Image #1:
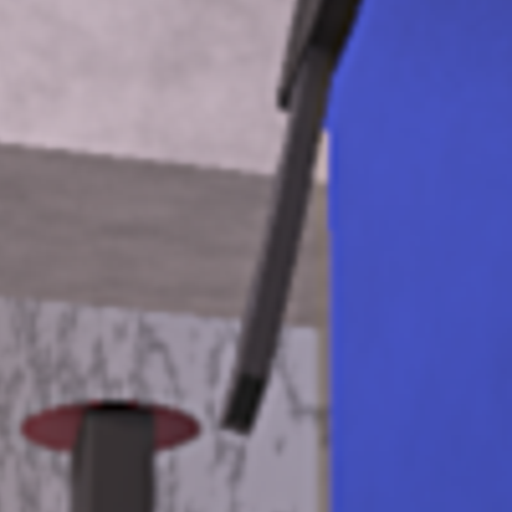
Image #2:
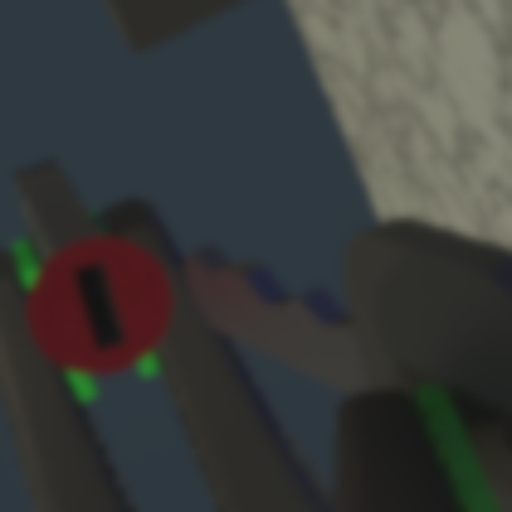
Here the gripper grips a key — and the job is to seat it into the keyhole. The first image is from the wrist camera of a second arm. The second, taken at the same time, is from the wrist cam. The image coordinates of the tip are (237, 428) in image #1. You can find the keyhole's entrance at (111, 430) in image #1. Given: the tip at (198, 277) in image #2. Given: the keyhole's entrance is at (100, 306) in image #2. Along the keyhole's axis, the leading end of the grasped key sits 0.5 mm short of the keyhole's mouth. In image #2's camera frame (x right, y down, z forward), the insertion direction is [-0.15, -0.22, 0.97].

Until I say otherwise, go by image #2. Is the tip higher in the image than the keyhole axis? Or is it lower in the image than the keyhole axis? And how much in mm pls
Higher, 3 mm
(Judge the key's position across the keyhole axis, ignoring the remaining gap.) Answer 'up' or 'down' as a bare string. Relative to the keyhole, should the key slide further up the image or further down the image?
down
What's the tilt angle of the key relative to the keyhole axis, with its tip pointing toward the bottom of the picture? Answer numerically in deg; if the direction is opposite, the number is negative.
4
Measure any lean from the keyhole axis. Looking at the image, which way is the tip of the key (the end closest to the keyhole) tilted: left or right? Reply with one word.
left
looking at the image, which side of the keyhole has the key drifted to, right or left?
right
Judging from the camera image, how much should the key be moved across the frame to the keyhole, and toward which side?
10 mm toward the left
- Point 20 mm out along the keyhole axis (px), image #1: (106, 197)
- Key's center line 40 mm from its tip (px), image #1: (327, 8)
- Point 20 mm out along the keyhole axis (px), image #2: (138, 376)
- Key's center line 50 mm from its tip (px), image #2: (497, 411)
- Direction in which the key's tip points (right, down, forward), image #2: [-0.38, -0.13, 0.91]
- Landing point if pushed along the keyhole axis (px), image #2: (196, 275)
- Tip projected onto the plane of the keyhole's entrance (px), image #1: (237, 434)
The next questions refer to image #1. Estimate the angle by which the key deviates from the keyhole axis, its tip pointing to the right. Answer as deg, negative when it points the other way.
-14
